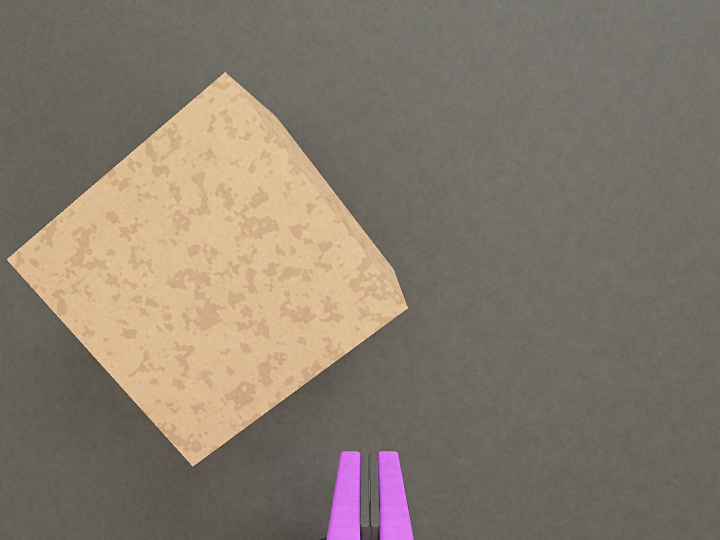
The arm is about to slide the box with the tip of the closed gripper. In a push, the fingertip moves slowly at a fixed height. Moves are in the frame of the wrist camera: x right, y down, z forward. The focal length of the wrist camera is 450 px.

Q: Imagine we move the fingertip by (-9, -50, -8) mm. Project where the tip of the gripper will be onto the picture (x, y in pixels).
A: (336, 293)

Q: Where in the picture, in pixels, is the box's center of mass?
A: (240, 265)

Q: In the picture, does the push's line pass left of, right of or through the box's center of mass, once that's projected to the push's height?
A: Right of it

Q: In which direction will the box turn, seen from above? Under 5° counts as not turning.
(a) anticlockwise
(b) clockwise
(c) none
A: a

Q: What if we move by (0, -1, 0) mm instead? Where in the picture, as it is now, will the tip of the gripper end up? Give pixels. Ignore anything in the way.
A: (369, 472)

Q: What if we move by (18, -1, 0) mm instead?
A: (435, 469)

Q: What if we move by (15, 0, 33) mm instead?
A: (412, 431)

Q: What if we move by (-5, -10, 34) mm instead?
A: (352, 402)
